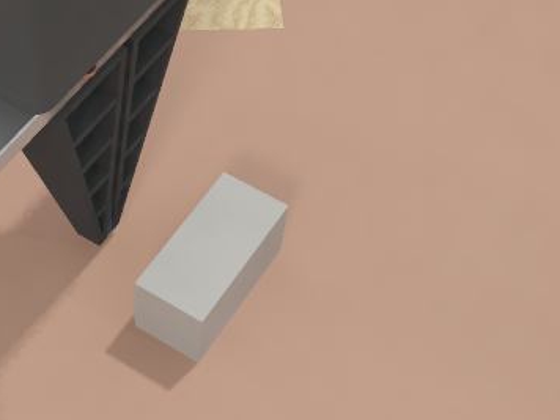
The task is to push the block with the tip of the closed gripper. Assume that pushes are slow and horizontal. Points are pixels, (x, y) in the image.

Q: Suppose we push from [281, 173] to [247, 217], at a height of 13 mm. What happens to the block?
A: It slides along with almost no turn.
